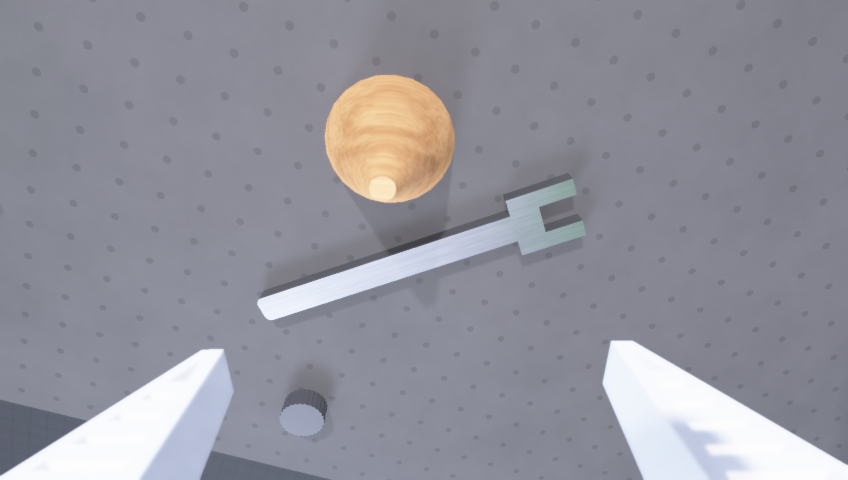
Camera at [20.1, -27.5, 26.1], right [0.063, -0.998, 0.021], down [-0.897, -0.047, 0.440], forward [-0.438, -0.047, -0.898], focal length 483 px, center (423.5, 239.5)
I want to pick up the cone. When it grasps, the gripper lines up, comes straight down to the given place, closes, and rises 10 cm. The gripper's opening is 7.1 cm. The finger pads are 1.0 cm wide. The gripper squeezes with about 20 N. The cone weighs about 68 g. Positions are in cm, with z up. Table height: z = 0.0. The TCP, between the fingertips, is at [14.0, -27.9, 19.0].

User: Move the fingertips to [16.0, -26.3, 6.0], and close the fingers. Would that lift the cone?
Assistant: No.
